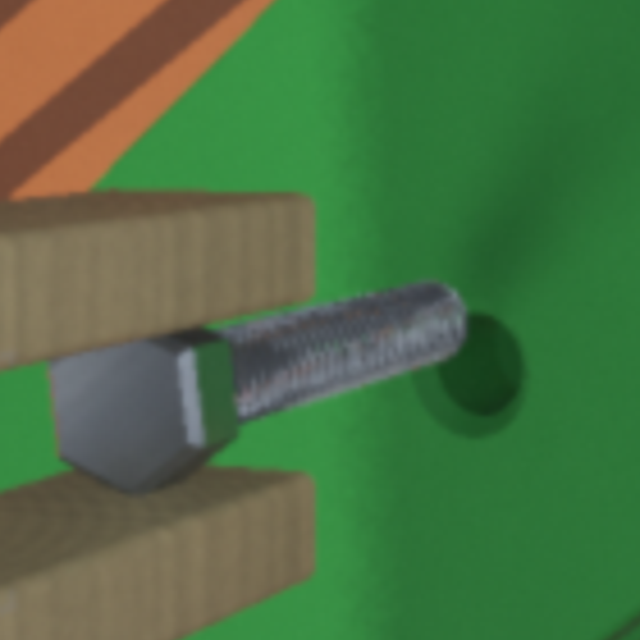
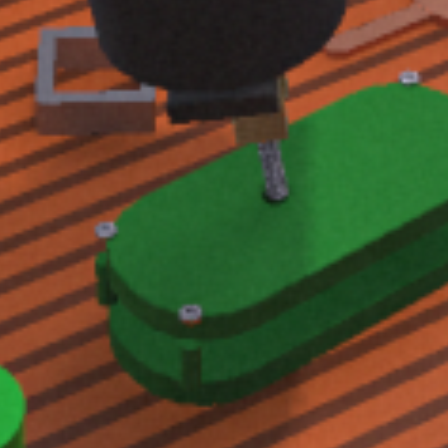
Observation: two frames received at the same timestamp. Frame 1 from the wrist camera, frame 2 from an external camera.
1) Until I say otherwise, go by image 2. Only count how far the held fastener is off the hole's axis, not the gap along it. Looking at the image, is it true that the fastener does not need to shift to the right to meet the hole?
Yes
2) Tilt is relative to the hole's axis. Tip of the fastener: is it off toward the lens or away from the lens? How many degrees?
Away from the lens, 2.9°
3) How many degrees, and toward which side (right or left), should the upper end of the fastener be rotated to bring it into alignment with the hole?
9.5° to the right
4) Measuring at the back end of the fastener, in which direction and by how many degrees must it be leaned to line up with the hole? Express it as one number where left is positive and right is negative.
-9.5°
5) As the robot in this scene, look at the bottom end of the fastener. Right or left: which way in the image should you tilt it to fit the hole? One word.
left
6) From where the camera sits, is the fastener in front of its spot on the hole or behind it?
in front
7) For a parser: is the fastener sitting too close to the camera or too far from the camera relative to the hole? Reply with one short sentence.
It is too close to the camera.
